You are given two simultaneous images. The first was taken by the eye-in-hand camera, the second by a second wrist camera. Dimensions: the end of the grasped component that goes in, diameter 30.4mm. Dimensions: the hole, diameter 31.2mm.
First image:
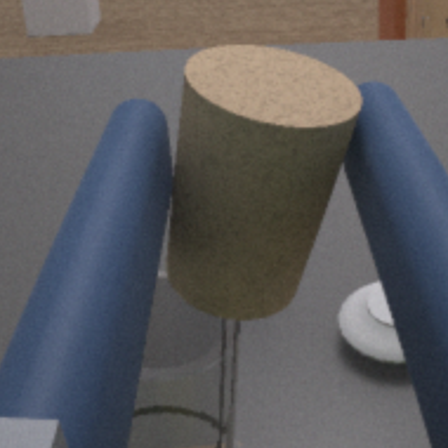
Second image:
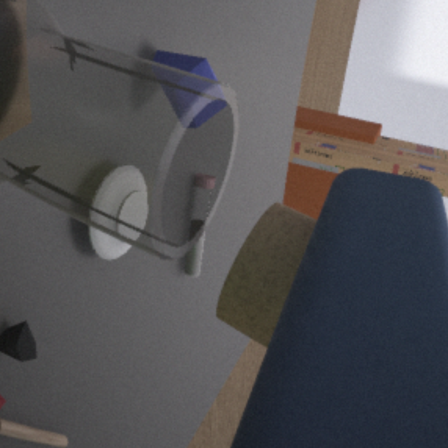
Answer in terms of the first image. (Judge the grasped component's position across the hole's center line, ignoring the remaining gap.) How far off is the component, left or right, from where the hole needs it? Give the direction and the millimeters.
16 mm right
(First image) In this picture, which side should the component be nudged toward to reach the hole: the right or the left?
It should be nudged toward the left.
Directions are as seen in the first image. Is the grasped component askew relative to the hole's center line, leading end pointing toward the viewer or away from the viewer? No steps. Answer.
away
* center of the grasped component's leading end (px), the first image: (232, 273)
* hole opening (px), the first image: (156, 319)
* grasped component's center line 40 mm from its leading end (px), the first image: (268, 108)
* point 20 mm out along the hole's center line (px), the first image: (153, 247)
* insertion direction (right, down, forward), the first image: [-0.04, 0.94, 0.35]
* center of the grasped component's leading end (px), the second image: (249, 261)
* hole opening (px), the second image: (201, 174)
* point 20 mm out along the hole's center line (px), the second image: (293, 206)
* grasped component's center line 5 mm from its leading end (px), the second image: (270, 272)
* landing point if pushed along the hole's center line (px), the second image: (194, 239)
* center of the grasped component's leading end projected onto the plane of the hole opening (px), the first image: (230, 319)
